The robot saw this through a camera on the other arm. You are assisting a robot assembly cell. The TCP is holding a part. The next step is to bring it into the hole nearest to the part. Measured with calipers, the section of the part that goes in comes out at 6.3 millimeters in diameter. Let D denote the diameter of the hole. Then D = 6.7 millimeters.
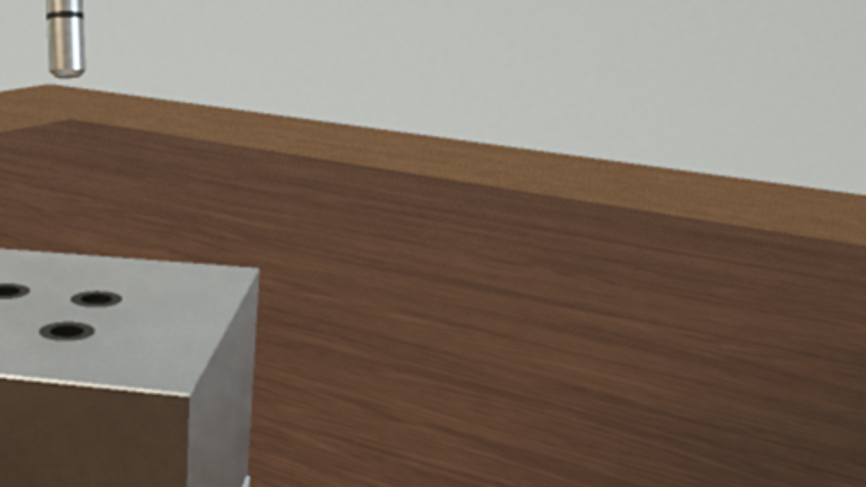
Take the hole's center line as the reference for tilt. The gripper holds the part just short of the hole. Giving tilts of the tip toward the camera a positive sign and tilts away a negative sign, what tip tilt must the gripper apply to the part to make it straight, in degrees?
-14°

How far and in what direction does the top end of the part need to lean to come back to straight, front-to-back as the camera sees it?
14° toward the camera

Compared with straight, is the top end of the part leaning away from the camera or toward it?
Away

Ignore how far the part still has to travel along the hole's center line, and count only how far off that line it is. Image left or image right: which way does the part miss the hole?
Image right

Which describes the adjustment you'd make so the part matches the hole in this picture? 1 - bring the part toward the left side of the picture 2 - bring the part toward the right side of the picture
1
